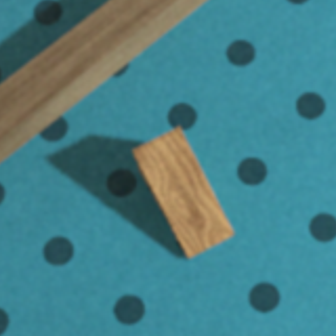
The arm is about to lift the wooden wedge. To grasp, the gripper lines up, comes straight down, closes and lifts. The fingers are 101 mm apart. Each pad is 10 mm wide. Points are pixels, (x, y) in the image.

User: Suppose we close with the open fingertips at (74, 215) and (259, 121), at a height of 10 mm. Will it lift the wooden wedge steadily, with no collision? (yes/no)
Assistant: yes
